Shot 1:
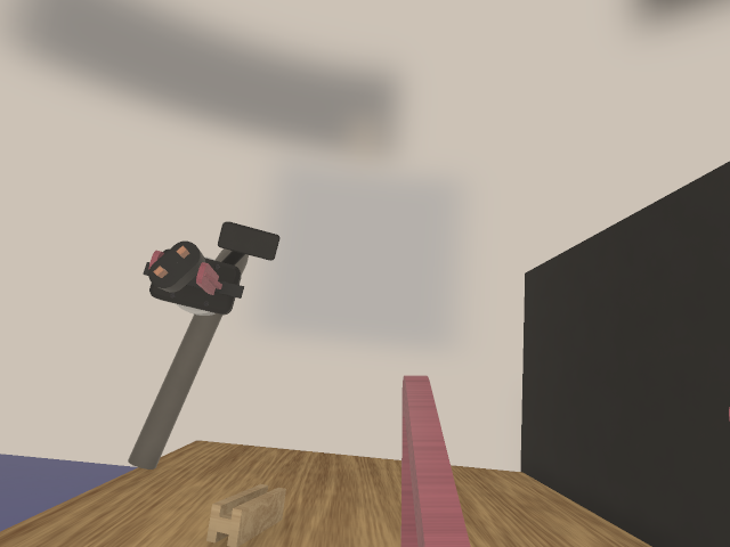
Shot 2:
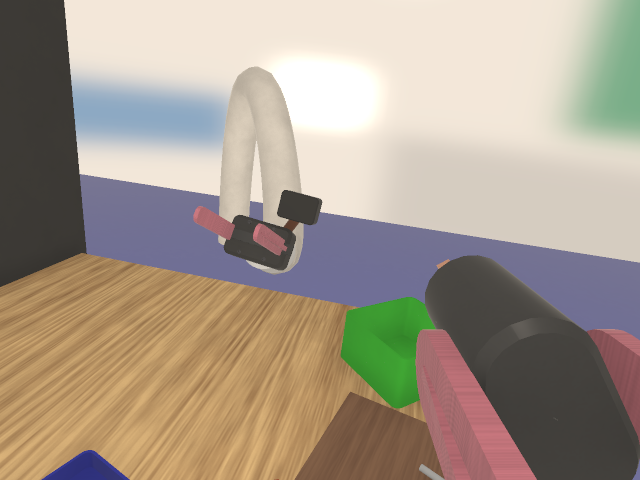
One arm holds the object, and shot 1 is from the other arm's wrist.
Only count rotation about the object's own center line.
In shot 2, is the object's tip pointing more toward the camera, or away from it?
Away

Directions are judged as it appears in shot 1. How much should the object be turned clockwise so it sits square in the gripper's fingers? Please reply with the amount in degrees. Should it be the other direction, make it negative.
-30

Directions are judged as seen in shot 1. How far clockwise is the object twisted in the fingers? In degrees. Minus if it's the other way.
30

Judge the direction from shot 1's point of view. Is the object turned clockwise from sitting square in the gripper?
Yes

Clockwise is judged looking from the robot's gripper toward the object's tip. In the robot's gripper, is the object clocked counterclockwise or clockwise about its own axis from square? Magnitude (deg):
Counterclockwise, 30°
